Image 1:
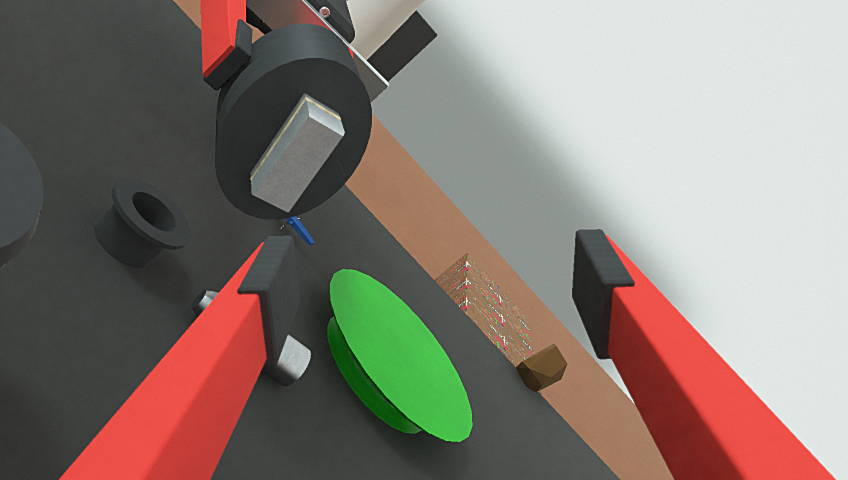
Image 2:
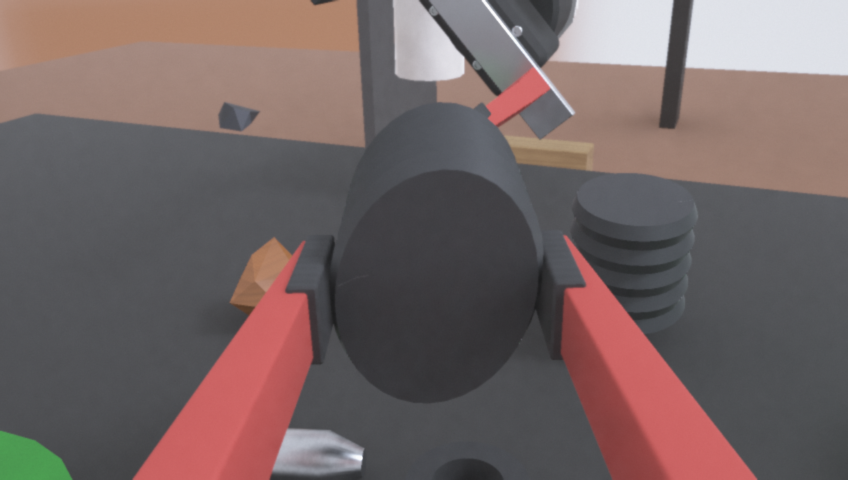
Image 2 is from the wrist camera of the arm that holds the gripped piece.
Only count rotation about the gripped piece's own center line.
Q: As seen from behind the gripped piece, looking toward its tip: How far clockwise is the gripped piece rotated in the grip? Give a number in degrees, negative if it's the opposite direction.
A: 11
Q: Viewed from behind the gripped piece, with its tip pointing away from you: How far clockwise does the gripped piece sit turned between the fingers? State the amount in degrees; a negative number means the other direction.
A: 11
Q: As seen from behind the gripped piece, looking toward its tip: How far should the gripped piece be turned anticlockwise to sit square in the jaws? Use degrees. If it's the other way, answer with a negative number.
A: 11
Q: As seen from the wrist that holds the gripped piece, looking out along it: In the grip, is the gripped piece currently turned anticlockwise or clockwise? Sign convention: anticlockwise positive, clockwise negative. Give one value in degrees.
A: -11
